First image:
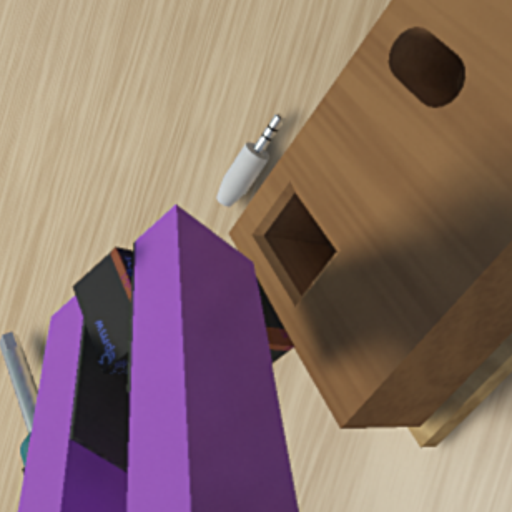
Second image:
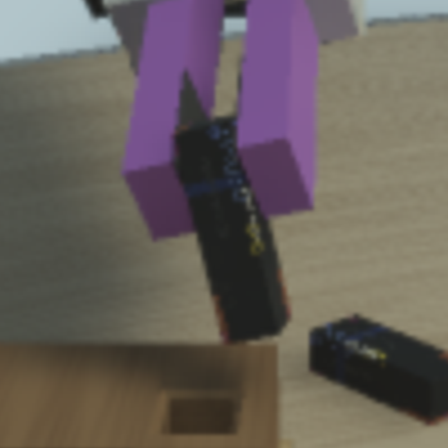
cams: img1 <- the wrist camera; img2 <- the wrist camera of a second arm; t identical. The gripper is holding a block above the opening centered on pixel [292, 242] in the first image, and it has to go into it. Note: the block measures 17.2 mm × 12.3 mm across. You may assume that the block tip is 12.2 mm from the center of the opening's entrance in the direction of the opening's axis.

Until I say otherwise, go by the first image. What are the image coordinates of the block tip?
[255, 326]

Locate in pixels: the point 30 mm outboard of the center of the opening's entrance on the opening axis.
[191, 226]

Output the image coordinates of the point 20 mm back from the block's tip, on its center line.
[200, 319]

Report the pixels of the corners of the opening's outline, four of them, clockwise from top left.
[290, 190], [331, 250], [295, 296], [258, 234]

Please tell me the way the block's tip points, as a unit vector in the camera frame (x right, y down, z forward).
[0.64, 0.30, 0.71]

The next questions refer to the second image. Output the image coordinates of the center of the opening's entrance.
[198, 411]

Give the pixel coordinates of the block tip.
[258, 331]

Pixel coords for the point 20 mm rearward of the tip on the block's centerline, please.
[237, 242]

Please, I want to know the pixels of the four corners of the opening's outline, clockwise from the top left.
[168, 392], [235, 392], [229, 431], [158, 431]

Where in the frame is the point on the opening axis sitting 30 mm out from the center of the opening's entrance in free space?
[192, 278]

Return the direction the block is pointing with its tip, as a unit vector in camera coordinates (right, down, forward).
[0.26, 0.91, 0.32]

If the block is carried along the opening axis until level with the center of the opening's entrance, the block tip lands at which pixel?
[259, 382]

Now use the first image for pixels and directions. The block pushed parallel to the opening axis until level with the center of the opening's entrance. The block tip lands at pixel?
[295, 329]

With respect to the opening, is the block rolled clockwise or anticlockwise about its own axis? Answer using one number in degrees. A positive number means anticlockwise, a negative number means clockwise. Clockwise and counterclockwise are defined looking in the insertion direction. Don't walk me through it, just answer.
-7

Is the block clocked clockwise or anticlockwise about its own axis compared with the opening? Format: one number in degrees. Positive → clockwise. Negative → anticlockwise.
7

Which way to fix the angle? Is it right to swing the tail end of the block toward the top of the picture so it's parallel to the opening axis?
No

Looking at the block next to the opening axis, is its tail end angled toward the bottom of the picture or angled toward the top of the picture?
Up

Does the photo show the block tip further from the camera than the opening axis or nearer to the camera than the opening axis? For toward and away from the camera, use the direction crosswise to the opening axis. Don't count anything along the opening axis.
Nearer

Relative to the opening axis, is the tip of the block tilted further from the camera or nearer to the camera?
Further

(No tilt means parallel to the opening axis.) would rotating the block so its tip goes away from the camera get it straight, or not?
no
